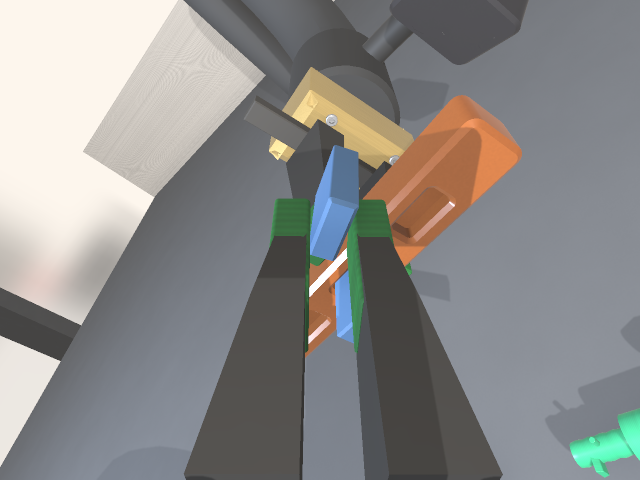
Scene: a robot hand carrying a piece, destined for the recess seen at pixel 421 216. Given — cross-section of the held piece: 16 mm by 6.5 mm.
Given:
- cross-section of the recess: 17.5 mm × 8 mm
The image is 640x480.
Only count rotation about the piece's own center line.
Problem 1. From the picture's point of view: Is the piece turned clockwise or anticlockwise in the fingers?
Clockwise
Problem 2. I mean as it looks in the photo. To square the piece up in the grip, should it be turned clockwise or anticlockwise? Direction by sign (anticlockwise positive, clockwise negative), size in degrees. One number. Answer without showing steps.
16
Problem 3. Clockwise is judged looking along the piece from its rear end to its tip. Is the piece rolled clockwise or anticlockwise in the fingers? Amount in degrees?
Clockwise, 16°
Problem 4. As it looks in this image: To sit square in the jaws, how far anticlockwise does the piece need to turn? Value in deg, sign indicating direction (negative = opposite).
16
